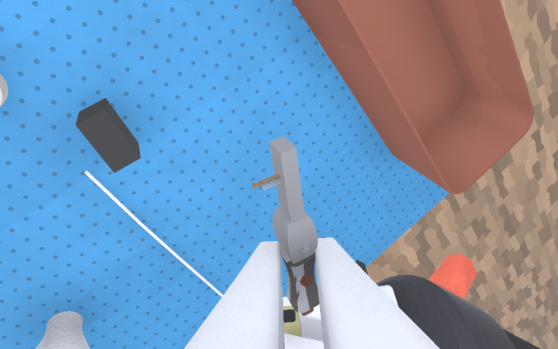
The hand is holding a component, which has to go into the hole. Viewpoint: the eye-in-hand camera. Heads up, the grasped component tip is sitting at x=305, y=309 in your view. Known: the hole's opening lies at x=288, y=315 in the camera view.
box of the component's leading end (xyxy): [298, 302, 313, 316]
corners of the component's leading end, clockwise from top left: x=298, y=307, x=307, y=302, x=313, y=311, x=303, y=316
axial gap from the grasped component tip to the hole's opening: 3 mm
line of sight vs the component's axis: 33.8 degrees
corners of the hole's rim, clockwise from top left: x=281, y=310, x=295, y=309, x=295, y=321, x=281, y=322
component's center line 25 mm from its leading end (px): x=298, y=260
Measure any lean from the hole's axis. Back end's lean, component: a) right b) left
b
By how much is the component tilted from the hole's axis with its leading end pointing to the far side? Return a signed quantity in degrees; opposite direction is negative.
0.8
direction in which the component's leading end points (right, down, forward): [0.12, 0.86, 0.50]
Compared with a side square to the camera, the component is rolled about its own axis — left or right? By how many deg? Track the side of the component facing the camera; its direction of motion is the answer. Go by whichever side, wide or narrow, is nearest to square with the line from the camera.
22.2 degrees right
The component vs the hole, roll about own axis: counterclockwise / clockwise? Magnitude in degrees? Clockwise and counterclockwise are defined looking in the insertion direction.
25.2 degrees counterclockwise
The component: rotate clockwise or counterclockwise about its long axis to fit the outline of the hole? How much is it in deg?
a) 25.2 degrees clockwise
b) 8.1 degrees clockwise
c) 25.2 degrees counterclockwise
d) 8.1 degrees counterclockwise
a
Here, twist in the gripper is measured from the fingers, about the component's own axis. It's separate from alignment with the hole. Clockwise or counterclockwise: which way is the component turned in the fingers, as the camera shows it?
counterclockwise
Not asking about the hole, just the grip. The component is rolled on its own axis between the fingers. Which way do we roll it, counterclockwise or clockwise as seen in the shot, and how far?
Clockwise, 25.3°
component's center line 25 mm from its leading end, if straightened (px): x=301, y=258
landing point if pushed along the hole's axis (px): x=306, y=314
